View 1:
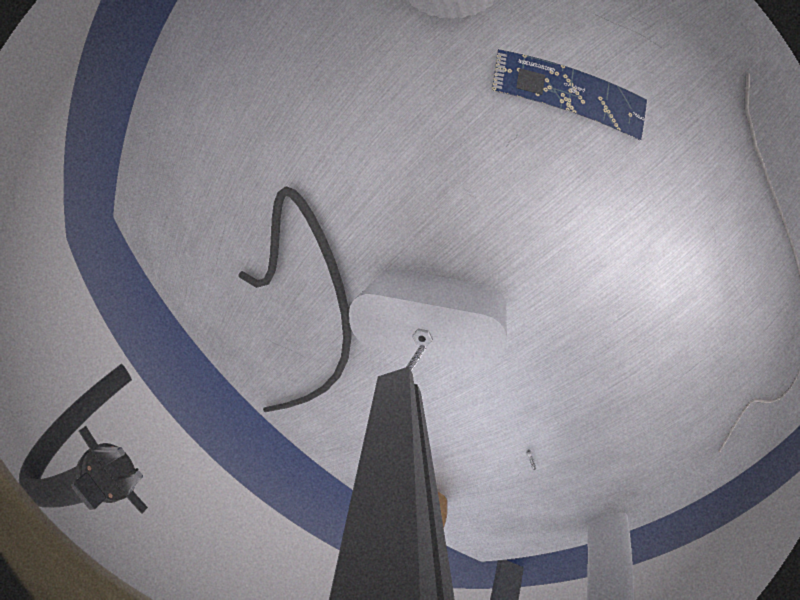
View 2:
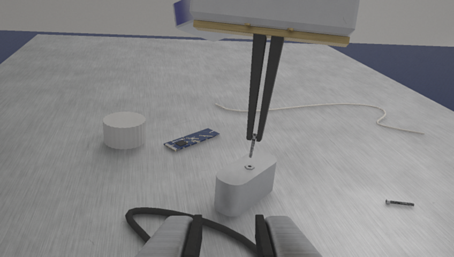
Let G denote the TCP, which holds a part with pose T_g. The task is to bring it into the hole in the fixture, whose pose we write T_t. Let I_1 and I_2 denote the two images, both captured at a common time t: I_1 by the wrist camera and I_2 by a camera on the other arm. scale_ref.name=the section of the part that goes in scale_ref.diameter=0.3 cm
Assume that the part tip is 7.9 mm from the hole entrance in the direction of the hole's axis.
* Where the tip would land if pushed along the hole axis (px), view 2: [249, 164]
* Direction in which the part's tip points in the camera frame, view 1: [0.47, -0.54, 0.69]
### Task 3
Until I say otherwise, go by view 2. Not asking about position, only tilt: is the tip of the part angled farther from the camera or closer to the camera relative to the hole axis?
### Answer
Farther
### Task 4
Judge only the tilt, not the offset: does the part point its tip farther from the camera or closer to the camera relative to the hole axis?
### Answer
Farther
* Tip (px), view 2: [250, 156]
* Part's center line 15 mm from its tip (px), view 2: [252, 143]
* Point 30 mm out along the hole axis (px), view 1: [400, 385]
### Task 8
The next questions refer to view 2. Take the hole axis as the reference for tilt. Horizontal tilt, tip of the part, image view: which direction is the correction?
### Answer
Right
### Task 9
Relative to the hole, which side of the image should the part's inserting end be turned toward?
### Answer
Right
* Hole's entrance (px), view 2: [249, 166]
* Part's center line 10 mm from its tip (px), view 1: [412, 364]
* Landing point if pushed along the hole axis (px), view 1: [427, 336]
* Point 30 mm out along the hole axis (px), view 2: [253, 135]
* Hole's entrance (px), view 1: [421, 338]
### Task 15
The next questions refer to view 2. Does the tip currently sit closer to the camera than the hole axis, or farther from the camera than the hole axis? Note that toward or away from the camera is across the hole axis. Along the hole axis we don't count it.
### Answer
Farther
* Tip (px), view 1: [423, 347]
